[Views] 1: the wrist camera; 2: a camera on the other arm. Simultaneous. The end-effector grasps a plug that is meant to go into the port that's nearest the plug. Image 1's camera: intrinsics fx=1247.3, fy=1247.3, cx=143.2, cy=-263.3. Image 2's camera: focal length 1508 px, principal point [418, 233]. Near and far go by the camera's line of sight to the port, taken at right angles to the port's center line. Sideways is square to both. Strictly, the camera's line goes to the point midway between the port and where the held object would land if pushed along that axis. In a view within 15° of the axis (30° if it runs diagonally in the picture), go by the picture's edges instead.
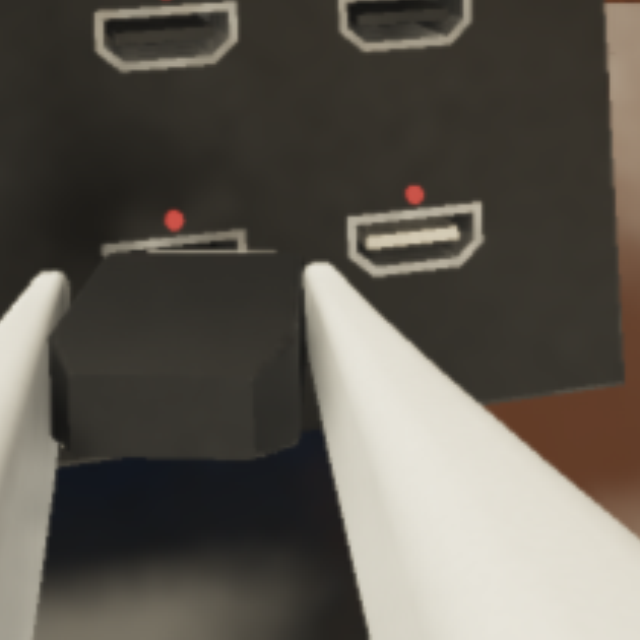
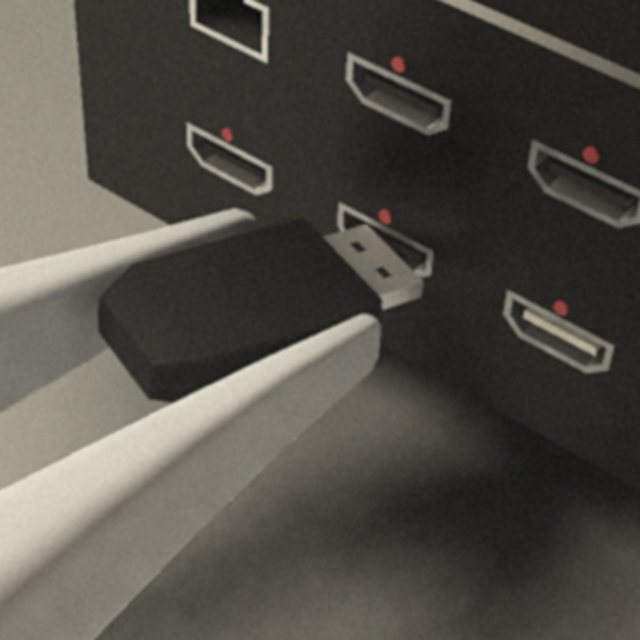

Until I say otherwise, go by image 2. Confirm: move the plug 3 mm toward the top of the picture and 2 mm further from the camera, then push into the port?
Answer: Not yet. Swing the plug's tail end 20 deg toward the bottom of the picture and 5 deg nearer to the camera, pivoting on its tip. Then make that move, and push it straight in.
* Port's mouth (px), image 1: [175, 267]
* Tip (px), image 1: [213, 271]
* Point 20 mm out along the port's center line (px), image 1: [222, 345]
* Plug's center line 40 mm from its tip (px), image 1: [162, 411]
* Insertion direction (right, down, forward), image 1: [-0.20, 0.05, 0.98]
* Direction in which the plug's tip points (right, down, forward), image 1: [0.15, 0.15, 0.98]
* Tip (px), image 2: [393, 264]
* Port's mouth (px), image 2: [384, 244]
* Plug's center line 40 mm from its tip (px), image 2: [131, 345]
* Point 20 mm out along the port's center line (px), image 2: [294, 321]
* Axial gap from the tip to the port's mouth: 3 mm
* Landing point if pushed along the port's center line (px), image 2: [404, 254]
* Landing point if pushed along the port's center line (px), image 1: [207, 262]
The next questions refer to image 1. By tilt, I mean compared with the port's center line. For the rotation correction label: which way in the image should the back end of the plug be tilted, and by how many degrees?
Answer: Right, 20°
